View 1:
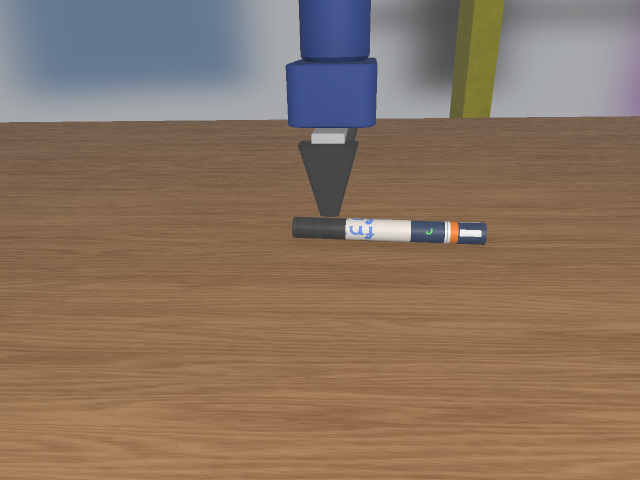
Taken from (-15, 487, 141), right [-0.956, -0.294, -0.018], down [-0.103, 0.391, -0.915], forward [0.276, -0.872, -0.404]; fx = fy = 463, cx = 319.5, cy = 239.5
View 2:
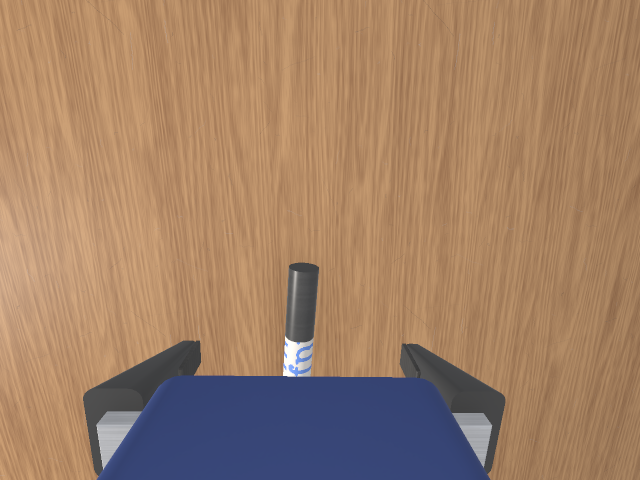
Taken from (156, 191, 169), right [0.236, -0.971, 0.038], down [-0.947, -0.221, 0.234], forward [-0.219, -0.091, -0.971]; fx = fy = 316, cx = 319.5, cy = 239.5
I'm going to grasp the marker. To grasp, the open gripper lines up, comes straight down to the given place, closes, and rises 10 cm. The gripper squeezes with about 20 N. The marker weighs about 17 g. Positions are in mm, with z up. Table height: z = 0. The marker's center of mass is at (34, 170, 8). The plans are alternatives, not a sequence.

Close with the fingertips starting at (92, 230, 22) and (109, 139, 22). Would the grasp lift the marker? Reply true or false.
false

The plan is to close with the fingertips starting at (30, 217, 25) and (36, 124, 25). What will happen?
The fingers miss it, and close on air.

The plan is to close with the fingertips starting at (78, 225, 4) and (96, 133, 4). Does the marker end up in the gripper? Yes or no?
Yes

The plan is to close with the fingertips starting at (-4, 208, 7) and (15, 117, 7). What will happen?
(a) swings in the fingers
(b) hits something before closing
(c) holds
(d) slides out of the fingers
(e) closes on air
c

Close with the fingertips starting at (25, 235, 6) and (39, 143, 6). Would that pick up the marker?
Yes.

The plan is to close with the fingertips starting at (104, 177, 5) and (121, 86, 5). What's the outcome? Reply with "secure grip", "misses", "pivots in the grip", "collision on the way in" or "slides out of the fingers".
collision on the way in

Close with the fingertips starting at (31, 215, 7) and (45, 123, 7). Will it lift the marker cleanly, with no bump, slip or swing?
Yes

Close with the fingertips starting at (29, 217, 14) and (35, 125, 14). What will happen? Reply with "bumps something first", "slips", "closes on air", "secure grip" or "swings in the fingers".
slips
